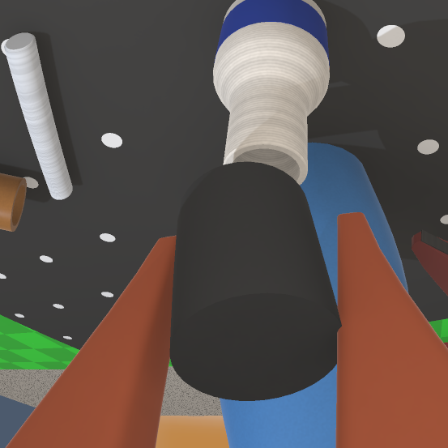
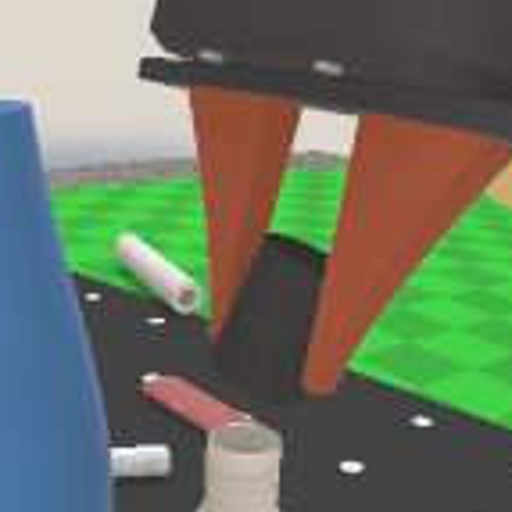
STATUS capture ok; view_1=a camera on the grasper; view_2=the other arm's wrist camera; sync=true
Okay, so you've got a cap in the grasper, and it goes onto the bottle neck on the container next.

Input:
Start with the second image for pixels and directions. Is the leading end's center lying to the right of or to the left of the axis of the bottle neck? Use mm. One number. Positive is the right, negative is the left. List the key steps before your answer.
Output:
Leading end at (256, 376), bottle neck at (244, 437)
Gap along the axis ≈ 13.0 mm
Pushed straight on, it lands at (252, 429)
Its miss has a component of 7.3 px to the right
Scale that way ≈ 4.51 px/mm
Offset = 7.3 / 4.51 = 1.6 mm
Answer: 1.6
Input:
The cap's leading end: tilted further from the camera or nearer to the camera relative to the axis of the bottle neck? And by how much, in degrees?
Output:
Nearer, 1°
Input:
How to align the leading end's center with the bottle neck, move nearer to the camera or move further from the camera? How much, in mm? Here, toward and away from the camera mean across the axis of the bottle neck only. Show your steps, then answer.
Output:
The second image: leading end at (256, 376), bottle neck at (244, 437)
The first image: leading end at (243, 217), bottle neck at (265, 171)
Let g be the gap along the axis, d the offset away from the second image's camera, and s the offset to the right in the second image
s ≈ 1.6 mm
In the second image it looks 13.4 mm out along the axis: 0.88 g + 0.47 d = 13.4
In the first image it looks -3.3 mm across the axis (right is positive): -0.93 d + 0.37 s = -3.3
Solving: g = 13.0 mm, d = 4.2 mm
Answer: Nearer, 4.2 mm
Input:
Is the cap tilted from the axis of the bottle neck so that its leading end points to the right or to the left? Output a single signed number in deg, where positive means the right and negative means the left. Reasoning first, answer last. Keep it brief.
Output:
Leading end at (256, 376)
20 mm back along its center line: (296, 296)
If it were straight, that would be at (262, 288)
The difference has a component of 34.3 px to the right
At about 4.79 px/mm, that's 34.3 / 4.79 = 7.2 mm
Its tail end leans asin(7.2 / 20) = 21° that way, so its leading end points to the left
Answer: -21
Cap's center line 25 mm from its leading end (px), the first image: (255, 329)
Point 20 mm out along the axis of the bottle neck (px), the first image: (260, 262)
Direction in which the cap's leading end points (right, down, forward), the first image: [-0.15, -0.69, 0.70]
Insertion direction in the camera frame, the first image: [0.00, -0.90, 0.44]
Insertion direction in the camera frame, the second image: [-0.08, 0.90, 0.43]
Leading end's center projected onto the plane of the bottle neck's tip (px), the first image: (248, 160)
